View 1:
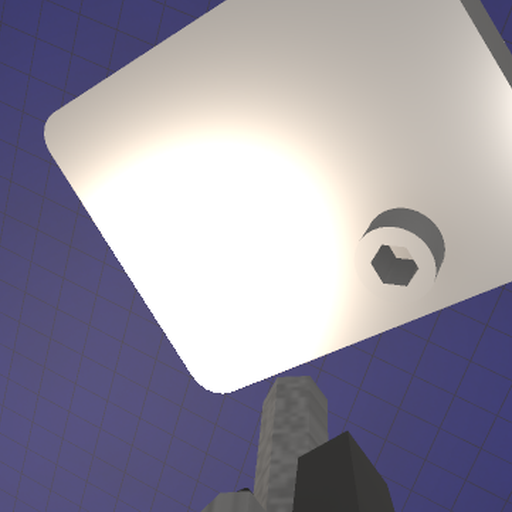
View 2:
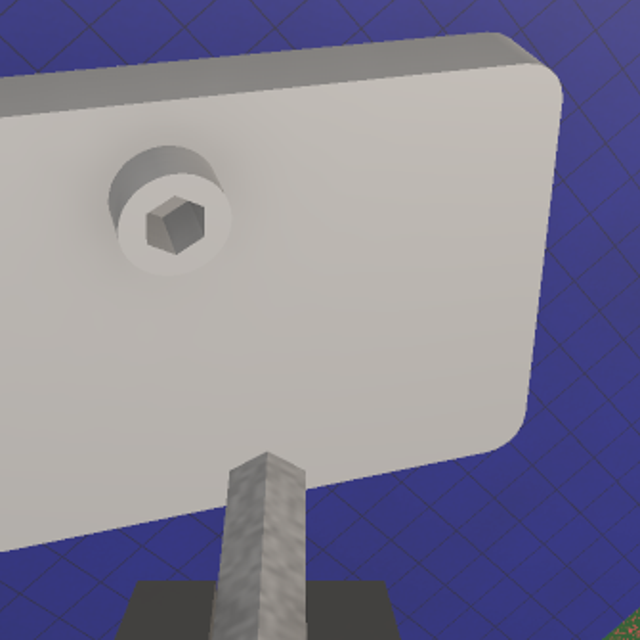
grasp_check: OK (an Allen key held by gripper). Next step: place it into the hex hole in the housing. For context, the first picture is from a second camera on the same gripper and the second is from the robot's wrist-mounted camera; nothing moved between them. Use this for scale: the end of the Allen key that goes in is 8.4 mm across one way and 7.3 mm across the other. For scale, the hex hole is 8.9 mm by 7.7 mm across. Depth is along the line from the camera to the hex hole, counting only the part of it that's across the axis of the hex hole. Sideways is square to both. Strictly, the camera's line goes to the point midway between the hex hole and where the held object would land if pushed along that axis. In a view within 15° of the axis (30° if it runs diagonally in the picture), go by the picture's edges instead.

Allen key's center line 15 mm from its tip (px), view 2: [262, 594]
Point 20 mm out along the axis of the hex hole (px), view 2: [209, 311]
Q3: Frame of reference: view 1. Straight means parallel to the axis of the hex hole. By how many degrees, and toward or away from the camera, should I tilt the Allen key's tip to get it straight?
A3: 10 degrees, toward the camera.
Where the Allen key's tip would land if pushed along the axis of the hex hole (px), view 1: [382, 247]
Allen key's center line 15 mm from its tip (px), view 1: [291, 478]
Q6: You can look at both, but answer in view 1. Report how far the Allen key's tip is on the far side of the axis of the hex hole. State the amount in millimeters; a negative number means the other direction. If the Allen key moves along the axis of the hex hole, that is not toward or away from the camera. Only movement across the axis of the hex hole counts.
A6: -1.9
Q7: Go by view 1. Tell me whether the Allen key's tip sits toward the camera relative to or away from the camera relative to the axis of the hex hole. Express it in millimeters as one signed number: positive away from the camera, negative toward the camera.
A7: -1.9
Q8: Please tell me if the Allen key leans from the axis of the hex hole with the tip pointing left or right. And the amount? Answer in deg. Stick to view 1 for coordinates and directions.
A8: Left, 16°
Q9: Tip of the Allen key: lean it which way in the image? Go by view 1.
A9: Right
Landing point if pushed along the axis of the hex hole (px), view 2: [177, 251]
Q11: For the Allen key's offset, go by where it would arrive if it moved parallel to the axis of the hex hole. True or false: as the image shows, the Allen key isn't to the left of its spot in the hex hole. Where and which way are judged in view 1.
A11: False
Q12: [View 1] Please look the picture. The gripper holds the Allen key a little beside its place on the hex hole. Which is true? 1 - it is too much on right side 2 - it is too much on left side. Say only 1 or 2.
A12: 2
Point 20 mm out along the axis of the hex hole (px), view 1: [363, 324]
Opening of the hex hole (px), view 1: [394, 265]
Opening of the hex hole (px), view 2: [175, 225]
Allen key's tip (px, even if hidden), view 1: [295, 398]
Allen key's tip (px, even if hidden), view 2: [267, 486]
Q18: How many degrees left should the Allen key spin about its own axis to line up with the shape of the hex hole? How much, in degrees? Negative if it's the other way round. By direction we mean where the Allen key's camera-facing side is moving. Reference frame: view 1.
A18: 0
